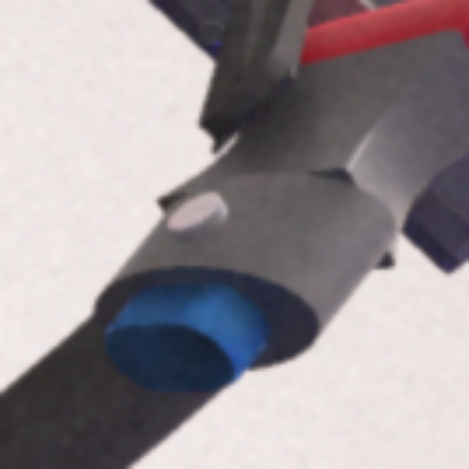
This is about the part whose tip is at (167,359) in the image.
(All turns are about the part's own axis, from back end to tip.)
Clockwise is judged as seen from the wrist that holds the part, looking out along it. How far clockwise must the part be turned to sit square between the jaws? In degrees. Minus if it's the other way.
23.1
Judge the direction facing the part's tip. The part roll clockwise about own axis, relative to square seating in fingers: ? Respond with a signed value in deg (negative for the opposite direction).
23.1
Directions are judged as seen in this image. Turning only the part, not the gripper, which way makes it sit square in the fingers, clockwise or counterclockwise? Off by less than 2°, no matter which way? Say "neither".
counterclockwise
